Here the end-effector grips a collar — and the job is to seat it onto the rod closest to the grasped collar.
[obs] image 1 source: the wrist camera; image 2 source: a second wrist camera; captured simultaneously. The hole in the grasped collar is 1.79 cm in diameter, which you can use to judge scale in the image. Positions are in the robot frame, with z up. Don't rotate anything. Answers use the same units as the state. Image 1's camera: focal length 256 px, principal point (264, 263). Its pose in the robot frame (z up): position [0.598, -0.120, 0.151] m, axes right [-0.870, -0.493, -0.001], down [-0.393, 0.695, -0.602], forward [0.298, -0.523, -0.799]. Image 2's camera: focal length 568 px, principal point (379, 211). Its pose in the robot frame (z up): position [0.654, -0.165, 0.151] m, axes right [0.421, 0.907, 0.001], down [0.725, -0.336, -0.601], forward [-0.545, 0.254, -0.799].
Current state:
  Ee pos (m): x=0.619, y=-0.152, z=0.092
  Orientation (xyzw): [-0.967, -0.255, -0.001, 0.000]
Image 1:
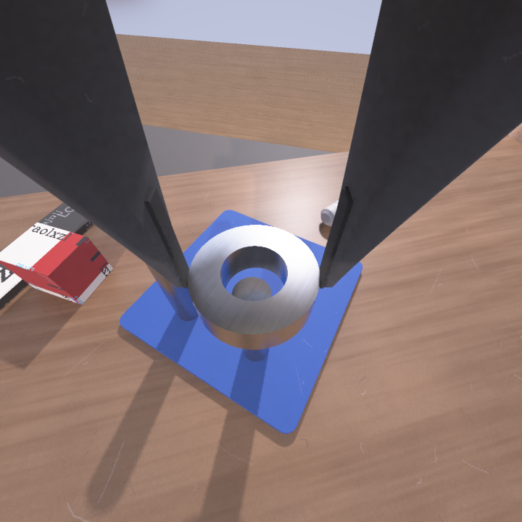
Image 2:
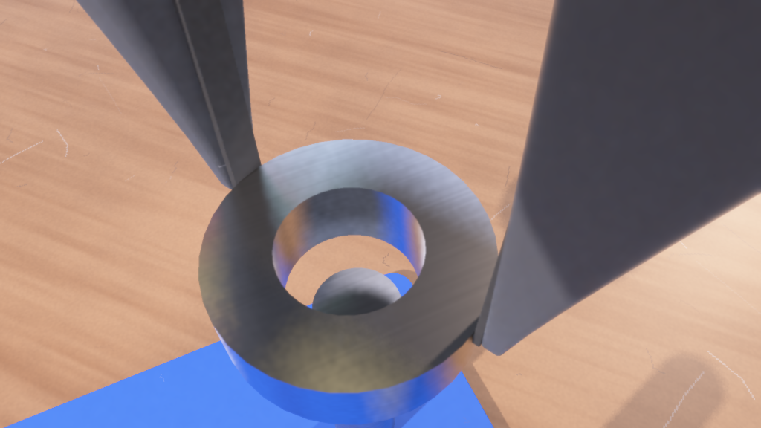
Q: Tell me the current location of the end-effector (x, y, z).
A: x=0.619, y=-0.152, z=0.092

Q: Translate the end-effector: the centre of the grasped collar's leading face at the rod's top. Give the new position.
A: x=0.620, y=-0.152, z=0.090

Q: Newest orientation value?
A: [-0.967, -0.255, -0.001, 0.000]
